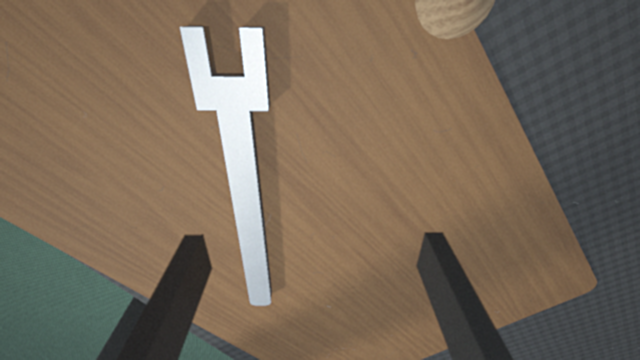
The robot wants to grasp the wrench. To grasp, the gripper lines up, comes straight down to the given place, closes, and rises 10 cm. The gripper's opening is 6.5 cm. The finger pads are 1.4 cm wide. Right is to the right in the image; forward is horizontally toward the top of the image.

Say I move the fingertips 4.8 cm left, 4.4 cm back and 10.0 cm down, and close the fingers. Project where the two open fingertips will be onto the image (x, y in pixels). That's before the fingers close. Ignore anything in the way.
[195, 189] and [292, 189]

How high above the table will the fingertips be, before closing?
0.5 cm

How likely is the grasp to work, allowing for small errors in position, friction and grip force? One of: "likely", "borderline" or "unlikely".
likely

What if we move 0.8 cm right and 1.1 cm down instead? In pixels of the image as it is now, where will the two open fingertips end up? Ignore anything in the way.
[242, 225] and [431, 223]

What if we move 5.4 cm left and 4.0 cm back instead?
[86, 327] and [259, 325]

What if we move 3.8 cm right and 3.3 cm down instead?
[327, 188] and [485, 187]

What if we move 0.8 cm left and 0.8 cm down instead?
[193, 231] and [388, 229]
